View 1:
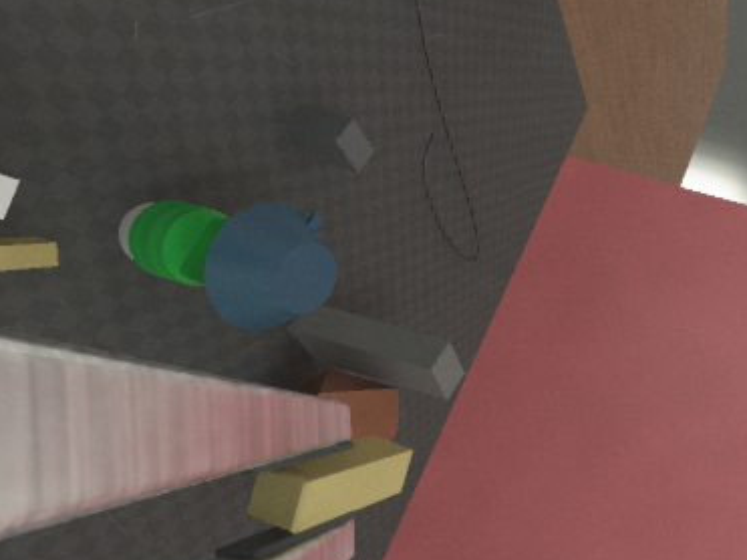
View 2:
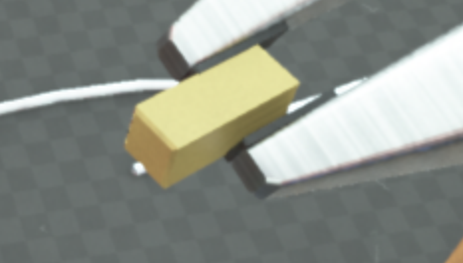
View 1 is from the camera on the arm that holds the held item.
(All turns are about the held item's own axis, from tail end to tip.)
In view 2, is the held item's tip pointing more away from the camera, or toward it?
Toward
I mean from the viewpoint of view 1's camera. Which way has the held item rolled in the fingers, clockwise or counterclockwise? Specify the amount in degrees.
19° clockwise
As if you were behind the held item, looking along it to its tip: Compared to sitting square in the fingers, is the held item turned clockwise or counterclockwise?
Clockwise
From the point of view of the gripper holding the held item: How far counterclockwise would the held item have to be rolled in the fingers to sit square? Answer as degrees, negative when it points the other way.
19
